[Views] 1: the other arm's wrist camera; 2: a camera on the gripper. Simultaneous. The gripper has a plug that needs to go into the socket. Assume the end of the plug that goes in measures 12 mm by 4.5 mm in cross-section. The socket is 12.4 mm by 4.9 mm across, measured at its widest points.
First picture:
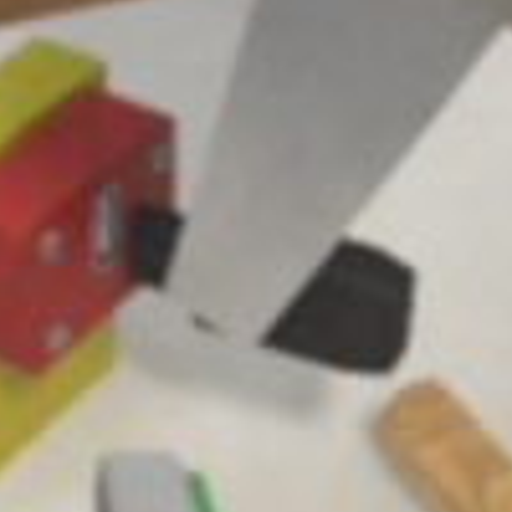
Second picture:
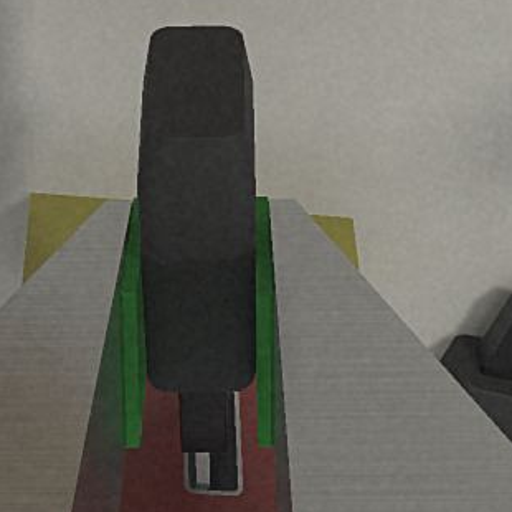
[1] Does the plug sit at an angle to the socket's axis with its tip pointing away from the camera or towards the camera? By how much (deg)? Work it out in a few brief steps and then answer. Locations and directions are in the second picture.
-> If it were straight, the plug would be seen about 40° from end-on
It's seen about 39° from end-on
Its back end leans 40 - 39 = 1° towards the camera, so its tip points away from the camera
Answer: 1° away
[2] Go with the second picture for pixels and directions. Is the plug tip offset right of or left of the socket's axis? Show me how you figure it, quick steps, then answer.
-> Tip at [204, 404], socket at [212, 438]
Gap along the axis ≈ 3.6 mm
Pushed straight in, it lands at [199, 427]
Its miss has a component of 14.2 px left
Scale that way ≈ 9.92 px/mm
Offset = 14.2 / 9.92 = 1.4 mm
Answer: Left
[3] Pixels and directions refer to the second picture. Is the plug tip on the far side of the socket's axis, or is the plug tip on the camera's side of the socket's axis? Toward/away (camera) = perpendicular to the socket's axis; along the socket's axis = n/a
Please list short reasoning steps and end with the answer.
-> The second picture: tip at [204, 404], socket at [212, 438]
The first picture: tip at [131, 240], socket at [106, 229]
Let g be the gap along the axis, d the offset away from the second picture's camera, and s the offset to the right in the second picture
s ≈ -1.4 mm
In the second picture it looks 3.0 mm out along the axis: 0.63 g + 0.78 d + 0.01 s = 3.0
In the first picture it looks 0.0 mm across the axis (down is positive): 0.84 d + 0.54 s = 0.0
Solving: g = 3.7 mm, d = 0.9 mm
Answer: Far side
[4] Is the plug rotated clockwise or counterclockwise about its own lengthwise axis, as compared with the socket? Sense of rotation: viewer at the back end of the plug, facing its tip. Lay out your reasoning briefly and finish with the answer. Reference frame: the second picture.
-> Across its tip, its midline runs from [181, 404] to [226, 404]
Matched to the socket, that would run from [181, 405] to [226, 403]
So it's rolled about 2° clockwise
Answer: Clockwise
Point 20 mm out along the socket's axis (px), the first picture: [221, 278]
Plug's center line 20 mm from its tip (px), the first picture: [257, 278]
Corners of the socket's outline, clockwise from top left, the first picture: [95, 203], [115, 186], [116, 254], [97, 271]
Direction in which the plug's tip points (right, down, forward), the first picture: [-0.85, -0.29, 0.45]
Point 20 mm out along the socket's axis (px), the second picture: [240, 301]
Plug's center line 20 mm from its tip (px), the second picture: [200, 263]
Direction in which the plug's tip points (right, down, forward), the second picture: [0.01, 0.82, 0.57]
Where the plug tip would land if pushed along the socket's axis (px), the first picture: [111, 232]
